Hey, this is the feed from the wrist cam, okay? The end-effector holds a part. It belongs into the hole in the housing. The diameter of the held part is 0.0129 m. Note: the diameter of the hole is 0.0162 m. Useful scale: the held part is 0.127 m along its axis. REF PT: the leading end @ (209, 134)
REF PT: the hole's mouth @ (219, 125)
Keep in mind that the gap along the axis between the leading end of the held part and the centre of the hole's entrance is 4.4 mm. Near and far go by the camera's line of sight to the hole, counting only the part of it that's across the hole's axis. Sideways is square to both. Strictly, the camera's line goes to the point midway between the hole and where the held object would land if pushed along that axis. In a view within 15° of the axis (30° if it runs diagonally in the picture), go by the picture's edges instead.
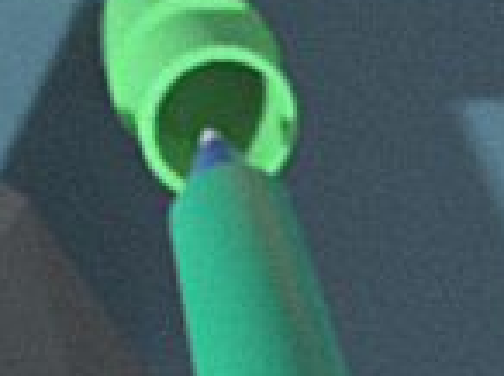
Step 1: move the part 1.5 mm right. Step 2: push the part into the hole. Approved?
No. Tilt the part's tail end 4° right and 7° closer to the camera, pivoting on its leading end. Then make that move, and slide it straight in.
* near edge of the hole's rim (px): (190, 66)
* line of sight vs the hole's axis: 15°
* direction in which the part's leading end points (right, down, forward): [0.01, -0.57, 0.82]
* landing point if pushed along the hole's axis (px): (205, 125)
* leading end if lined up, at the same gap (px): (224, 134)
